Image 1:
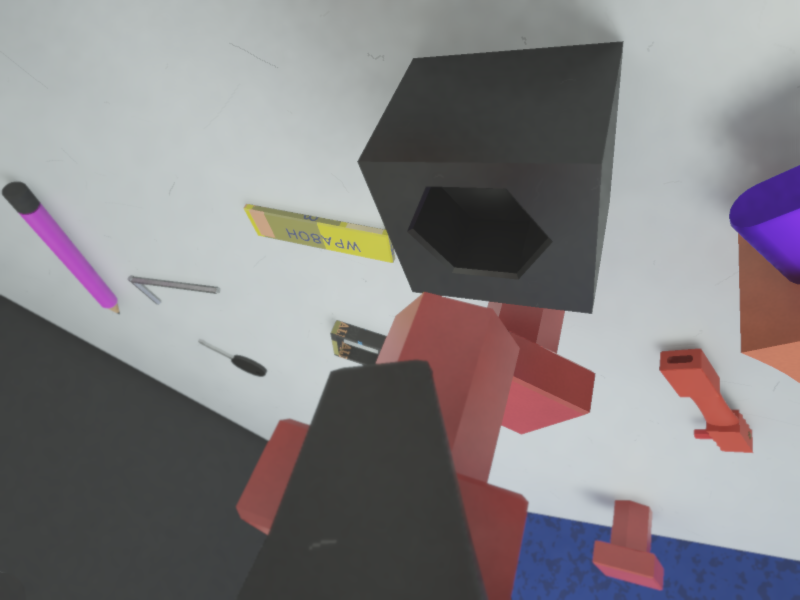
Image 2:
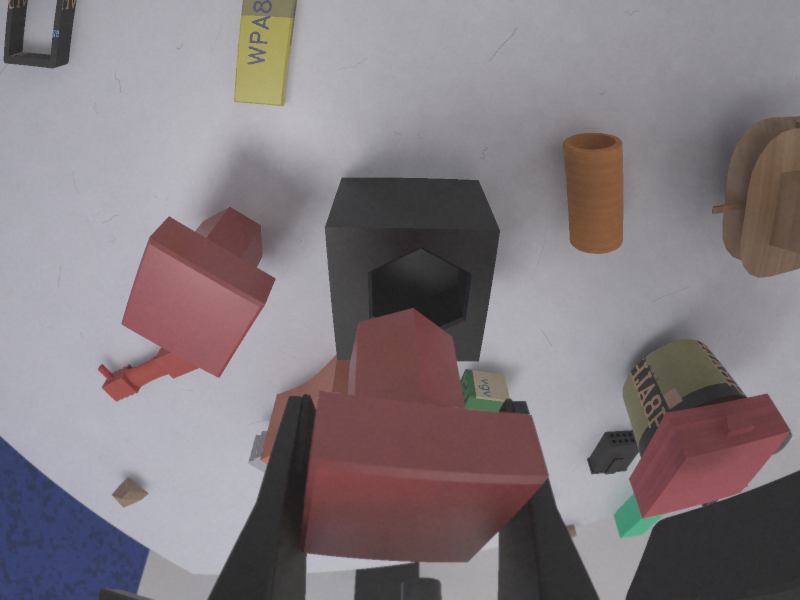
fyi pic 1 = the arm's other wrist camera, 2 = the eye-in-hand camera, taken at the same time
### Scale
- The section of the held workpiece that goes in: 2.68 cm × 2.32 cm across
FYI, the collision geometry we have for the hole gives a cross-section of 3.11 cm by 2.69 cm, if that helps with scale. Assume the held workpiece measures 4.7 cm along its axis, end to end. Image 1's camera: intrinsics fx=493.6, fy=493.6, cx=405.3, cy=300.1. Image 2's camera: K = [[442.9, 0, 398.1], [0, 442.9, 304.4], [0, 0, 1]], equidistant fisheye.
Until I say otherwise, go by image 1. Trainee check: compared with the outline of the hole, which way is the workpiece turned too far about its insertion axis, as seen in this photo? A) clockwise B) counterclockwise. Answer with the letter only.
A
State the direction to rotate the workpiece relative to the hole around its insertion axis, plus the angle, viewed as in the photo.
counterclockwise, 12°
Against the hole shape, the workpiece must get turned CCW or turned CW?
CCW
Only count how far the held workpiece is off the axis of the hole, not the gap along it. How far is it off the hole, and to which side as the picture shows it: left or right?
2 mm to the right
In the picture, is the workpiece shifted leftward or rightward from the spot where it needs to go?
It's shifted rightward.
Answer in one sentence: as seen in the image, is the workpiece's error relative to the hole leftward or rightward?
Its error is rightward.
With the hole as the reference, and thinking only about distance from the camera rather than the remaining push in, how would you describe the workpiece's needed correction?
Closer to the camera
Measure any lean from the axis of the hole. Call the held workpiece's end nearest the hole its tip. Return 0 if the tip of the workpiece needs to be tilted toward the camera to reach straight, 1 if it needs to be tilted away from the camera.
0
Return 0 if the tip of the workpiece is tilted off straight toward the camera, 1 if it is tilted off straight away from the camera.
1
